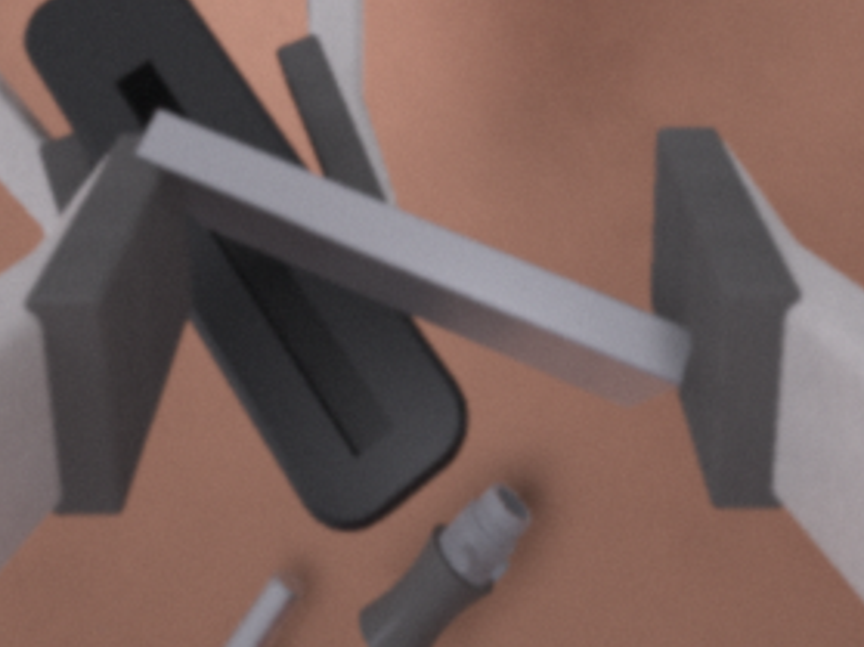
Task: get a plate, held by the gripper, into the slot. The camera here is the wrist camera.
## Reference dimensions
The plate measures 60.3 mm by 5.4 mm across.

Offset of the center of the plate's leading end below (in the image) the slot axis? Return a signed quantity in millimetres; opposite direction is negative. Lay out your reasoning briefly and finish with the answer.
Leading end at (414, 293), slot at (244, 243)
Gap along the axis ≈ 0.1 mm
Pushed straight in, it lands at (414, 294)
Its miss has a component of 50.9 px toward the bottom of the picture
Scale that way ≈ 7.73 px/mm
Offset = 50.9 / 7.73 = 6.6 mm
So: +6.6
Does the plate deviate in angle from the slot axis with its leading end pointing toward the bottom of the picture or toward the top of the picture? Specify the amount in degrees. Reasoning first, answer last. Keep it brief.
Leading end at (414, 293)
30 mm back along its center line: (408, 254)
If it were straight, that would be at (408, 254)
The difference has a component of 0.0 px toward the bottom of the picture
At about 9.43 px/mm, that's 0.0 / 9.43 = 0.0 mm
Its tail end leans asin(0.0 / 30) = 0° that way
So: 0 deg
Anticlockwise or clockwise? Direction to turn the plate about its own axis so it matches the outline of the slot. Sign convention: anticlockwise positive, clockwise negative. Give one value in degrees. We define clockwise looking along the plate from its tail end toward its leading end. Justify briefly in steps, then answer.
Across its leading end, its midline runs from (211, 207) to (632, 387)
Matched to the slot, that would run from (289, 115) to (559, 499)
So it's rolled about 31° anticlockwise
So: -31
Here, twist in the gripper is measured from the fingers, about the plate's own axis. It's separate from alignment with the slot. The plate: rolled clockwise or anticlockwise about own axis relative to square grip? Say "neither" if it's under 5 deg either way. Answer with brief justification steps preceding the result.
Across its leading end, its midline runs from (211, 207) to (632, 387)
Square in the fingers, that would run from (187, 296) to (643, 291)
So it's rolled about 23° clockwise
So: Clockwise
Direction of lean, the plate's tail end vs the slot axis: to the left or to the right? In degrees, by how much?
0 deg
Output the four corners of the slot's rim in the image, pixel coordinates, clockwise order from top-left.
(113, 82), (149, 58), (394, 427), (355, 458)
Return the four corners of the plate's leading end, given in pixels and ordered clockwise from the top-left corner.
(220, 188), (639, 366), (626, 408), (202, 225)
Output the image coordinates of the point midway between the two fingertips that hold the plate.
(419, 220)
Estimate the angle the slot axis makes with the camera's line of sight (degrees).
14 deg
